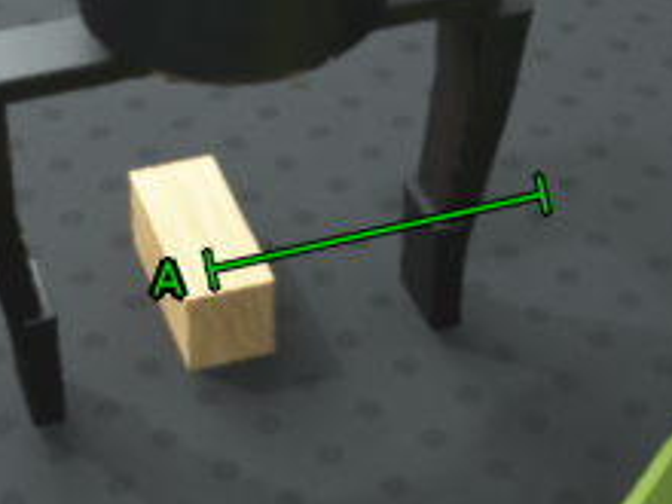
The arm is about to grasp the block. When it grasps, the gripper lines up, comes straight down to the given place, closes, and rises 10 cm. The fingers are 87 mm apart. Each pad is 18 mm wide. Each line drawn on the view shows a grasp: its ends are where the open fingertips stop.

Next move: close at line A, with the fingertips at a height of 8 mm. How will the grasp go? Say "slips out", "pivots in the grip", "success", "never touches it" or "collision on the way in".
collision on the way in
